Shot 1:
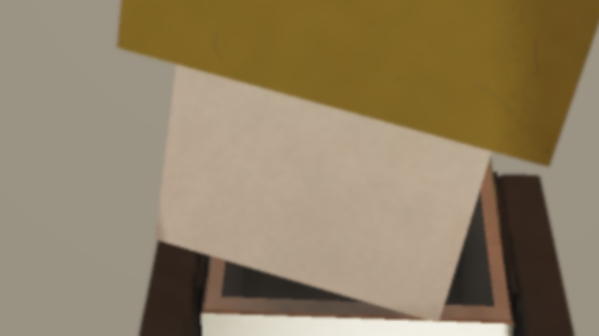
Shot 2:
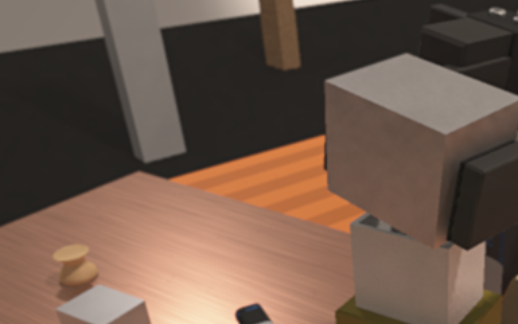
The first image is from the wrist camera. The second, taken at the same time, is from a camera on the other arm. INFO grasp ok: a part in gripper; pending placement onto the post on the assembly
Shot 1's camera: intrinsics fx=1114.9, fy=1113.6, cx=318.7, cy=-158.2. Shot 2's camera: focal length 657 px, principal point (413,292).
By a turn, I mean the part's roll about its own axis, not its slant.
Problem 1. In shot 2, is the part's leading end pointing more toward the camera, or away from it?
away
